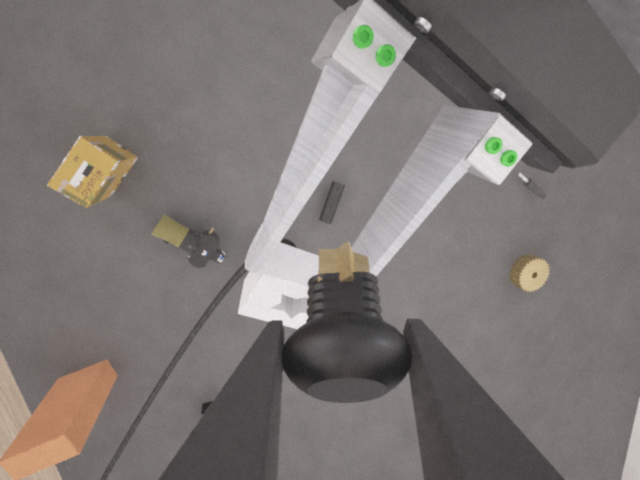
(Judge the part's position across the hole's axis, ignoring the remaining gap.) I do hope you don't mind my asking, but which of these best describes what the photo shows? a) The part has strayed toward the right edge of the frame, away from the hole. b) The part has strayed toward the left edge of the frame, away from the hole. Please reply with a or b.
a

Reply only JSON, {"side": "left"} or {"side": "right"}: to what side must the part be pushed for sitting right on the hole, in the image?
{"side": "left"}

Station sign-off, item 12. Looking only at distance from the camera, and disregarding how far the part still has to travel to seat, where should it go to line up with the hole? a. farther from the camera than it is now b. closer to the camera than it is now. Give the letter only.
a
